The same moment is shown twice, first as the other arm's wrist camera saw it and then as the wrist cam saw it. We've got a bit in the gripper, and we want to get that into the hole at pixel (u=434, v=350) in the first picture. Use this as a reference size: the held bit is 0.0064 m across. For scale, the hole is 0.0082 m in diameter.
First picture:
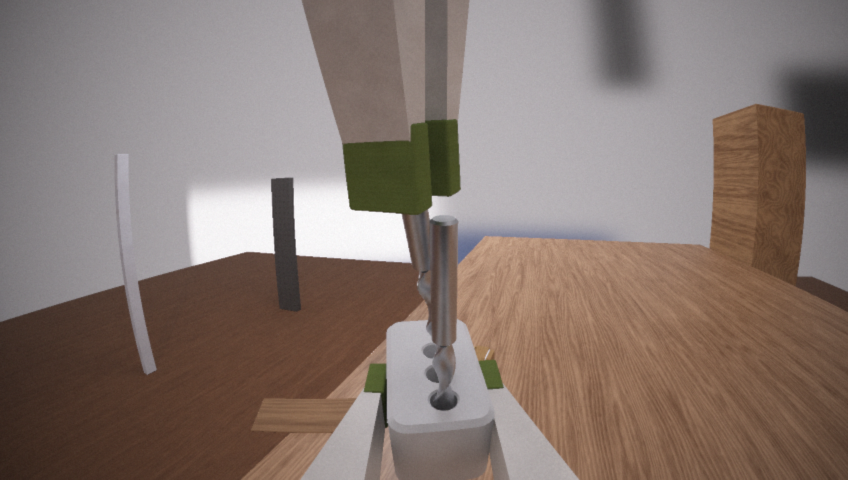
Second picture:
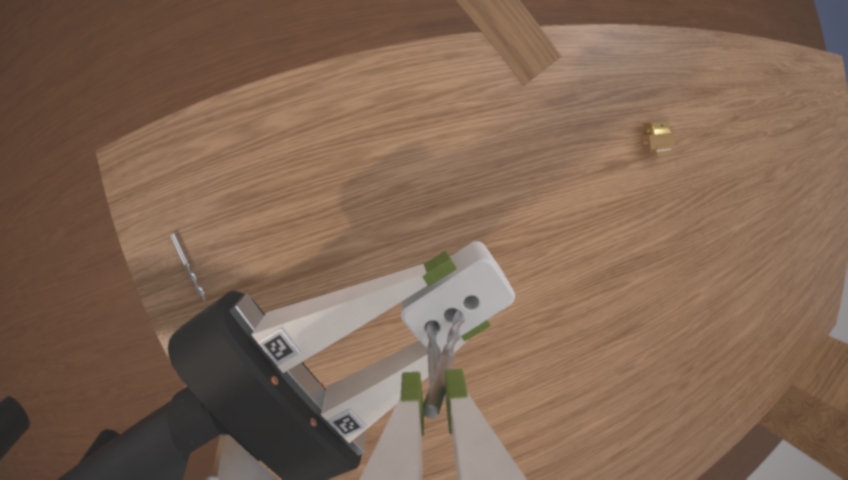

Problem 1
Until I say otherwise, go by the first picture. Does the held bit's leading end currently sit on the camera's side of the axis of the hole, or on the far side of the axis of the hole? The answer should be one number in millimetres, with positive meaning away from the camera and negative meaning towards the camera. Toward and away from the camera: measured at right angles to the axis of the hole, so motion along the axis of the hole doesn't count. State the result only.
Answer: -7.6
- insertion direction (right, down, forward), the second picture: [-0.03, -0.29, 0.96]
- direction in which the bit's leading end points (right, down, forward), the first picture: [0.14, 0.83, 0.54]
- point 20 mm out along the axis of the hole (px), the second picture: (477, 322)

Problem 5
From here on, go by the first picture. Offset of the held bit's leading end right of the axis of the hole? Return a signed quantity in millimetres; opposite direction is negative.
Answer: 2.9

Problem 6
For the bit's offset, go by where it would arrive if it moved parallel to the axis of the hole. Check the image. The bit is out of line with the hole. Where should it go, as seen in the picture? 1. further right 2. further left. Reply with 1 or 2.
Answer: 2
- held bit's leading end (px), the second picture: (460, 315)
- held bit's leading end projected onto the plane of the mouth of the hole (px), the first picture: (443, 364)
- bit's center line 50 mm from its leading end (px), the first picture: (418, 232)
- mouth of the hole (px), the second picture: (471, 303)
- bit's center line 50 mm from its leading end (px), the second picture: (442, 374)

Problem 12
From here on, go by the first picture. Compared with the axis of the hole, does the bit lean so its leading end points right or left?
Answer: right

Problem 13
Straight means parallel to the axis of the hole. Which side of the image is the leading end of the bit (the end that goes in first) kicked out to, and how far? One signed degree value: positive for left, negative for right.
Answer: -7°
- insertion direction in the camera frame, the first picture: [0.02, 0.93, 0.36]

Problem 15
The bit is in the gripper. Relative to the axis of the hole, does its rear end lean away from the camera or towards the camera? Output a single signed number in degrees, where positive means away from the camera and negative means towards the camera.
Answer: -12

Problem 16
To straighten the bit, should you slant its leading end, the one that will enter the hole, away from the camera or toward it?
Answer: toward
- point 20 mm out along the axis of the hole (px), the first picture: (434, 300)
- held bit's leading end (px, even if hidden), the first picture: (443, 362)
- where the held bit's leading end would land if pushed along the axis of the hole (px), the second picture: (460, 314)
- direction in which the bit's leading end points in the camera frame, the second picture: [0.21, -0.28, 0.94]

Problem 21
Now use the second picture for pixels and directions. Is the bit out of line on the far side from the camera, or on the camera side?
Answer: On the far side from the camera, 4.6 mm.

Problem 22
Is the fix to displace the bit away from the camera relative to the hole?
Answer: No
